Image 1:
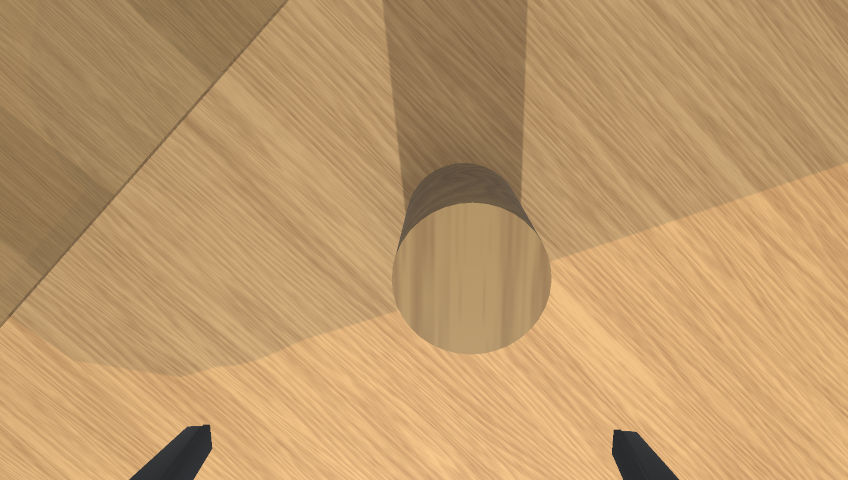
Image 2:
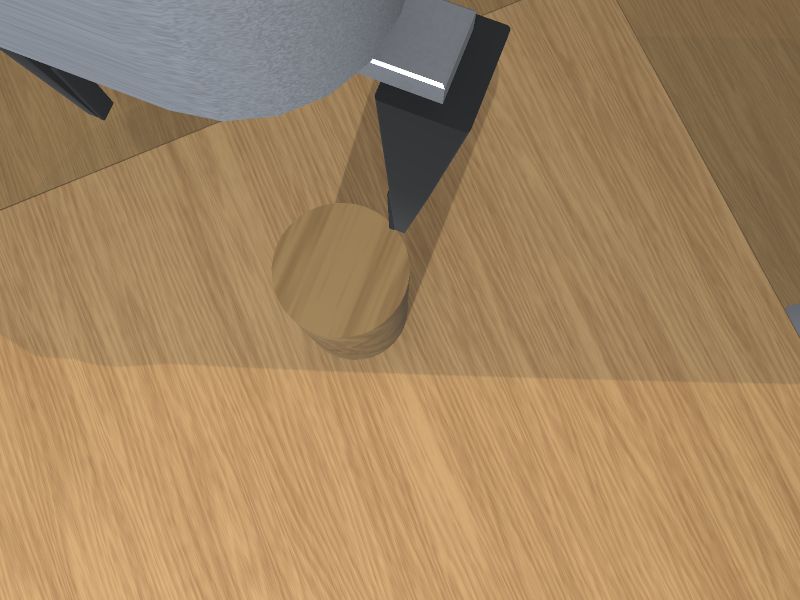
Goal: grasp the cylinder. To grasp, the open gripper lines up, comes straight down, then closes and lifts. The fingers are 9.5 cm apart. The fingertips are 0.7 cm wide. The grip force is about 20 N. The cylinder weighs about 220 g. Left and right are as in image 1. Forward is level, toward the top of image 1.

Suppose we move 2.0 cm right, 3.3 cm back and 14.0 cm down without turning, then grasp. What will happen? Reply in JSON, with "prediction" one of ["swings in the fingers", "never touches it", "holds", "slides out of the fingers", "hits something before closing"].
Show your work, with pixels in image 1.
Open fingertips: (365, 334) and (574, 336)
Their height above the table: 8.8 cm
Way in: clear.
The fingers overlap it by 2.3 cm from their tips.
They meet a corner or a slope.
That's too steep for friction to hold.
Answer: {"prediction": "slides out of the fingers"}

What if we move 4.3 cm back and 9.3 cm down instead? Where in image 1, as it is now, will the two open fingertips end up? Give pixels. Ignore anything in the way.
(301, 403) and (544, 406)

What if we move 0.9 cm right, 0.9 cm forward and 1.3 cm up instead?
(226, 434) and (671, 440)

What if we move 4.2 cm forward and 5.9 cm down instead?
(265, 210) and (574, 211)

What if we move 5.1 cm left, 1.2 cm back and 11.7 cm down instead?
(188, 308) and (415, 309)

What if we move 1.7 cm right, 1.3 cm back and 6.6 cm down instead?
(329, 365) and (610, 367)

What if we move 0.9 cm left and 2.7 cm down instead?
(211, 383) and (553, 386)
